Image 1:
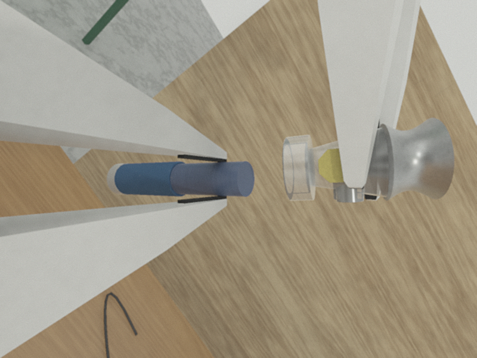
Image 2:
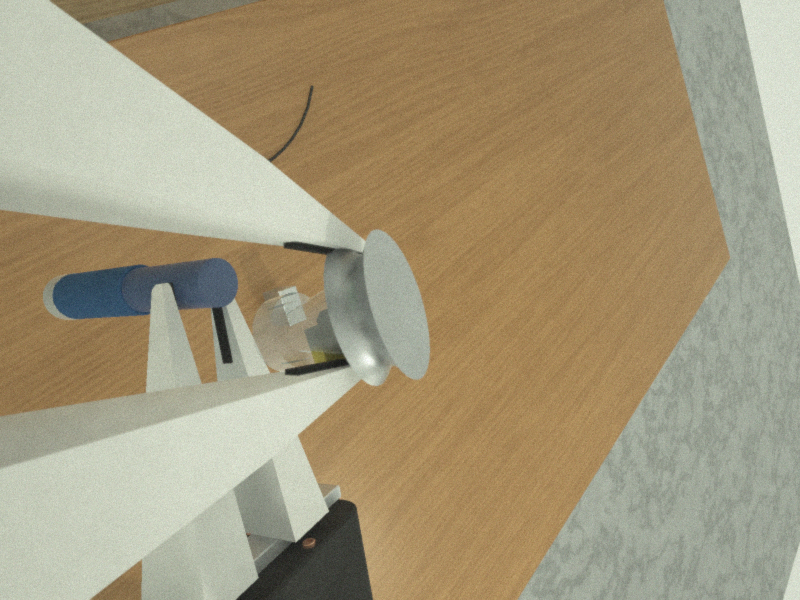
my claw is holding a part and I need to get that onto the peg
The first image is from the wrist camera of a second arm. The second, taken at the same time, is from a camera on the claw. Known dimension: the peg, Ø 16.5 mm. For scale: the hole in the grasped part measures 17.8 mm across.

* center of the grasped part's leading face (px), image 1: [288, 169]
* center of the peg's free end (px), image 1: [246, 178]
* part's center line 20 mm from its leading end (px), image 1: [348, 164]
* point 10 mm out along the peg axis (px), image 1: [265, 178]
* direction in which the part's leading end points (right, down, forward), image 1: [-0.94, 0.06, 0.35]
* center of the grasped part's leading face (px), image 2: [282, 334]
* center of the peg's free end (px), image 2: [218, 282]
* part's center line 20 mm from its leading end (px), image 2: [331, 322]
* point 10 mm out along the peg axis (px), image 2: [240, 280]
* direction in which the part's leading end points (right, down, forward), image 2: [-0.82, 0.22, 0.53]
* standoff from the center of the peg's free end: 27.3 mm
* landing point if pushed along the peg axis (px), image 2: [219, 336]
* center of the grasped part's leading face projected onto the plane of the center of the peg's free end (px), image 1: [225, 170]

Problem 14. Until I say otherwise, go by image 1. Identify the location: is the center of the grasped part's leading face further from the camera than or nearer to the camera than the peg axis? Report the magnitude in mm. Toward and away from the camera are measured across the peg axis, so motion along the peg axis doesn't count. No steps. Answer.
17.4 mm nearer

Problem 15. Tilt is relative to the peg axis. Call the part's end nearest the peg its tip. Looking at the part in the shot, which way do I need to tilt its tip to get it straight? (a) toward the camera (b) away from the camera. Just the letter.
b

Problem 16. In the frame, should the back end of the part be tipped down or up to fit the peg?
down

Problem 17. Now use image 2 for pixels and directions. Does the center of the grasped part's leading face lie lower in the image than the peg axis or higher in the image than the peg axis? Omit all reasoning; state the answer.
lower

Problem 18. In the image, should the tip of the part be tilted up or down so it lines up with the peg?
up

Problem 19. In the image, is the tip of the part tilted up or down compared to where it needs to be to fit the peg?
down

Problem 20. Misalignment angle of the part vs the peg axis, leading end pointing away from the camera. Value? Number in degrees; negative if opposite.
5

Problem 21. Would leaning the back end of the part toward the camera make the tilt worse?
Yes
